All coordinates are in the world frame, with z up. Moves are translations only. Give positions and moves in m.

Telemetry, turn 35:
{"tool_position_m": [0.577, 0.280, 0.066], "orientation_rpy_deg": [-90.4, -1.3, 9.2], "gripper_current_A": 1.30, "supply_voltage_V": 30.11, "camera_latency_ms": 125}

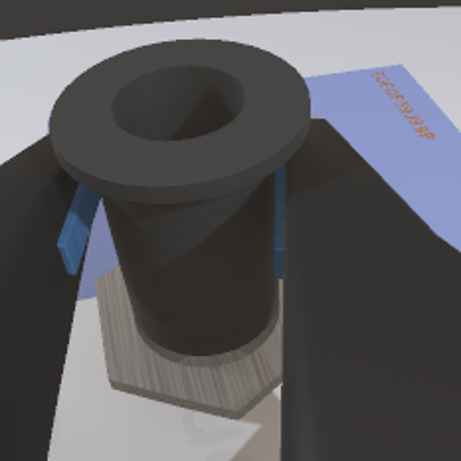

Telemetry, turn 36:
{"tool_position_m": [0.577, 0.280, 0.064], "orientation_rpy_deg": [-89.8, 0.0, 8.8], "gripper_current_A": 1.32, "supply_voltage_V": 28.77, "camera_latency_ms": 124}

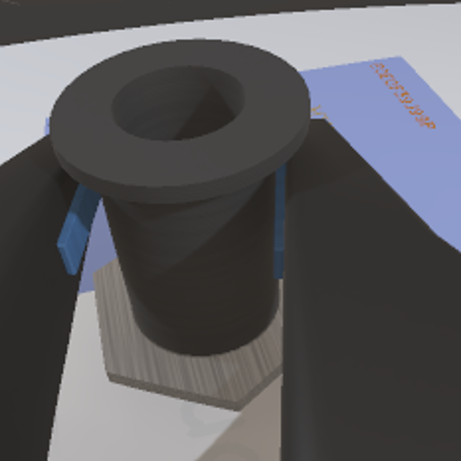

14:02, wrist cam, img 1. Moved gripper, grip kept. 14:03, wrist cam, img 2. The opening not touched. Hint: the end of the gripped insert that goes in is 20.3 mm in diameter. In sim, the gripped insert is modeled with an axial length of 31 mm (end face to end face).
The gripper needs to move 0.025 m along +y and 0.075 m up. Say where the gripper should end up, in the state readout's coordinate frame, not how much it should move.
[0.577, 0.305, 0.139]
